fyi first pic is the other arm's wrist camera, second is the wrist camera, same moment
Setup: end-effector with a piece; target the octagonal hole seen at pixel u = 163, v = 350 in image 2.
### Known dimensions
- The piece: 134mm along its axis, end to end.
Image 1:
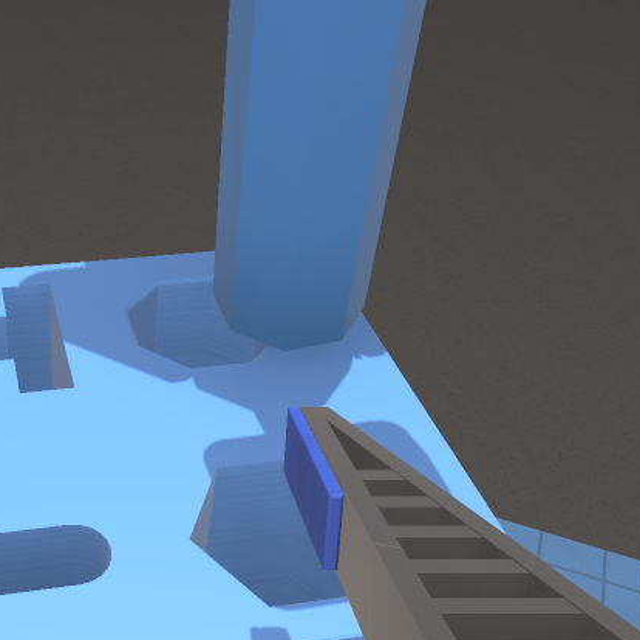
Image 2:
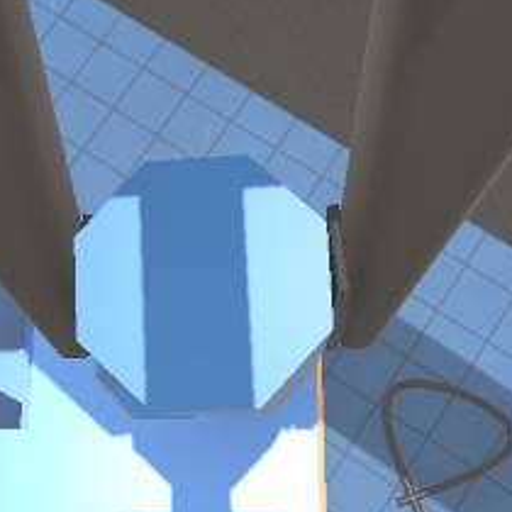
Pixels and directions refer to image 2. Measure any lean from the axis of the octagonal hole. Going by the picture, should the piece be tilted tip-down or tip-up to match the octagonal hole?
tip-down

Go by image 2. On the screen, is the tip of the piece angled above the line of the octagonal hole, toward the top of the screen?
Yes

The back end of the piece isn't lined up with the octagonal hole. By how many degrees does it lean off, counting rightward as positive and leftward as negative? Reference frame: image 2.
-4°

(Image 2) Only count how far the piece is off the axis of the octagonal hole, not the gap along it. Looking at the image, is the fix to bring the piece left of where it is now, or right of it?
The fix is to bring it left.

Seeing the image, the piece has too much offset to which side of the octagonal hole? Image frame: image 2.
The right

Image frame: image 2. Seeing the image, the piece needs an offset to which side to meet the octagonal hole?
The left
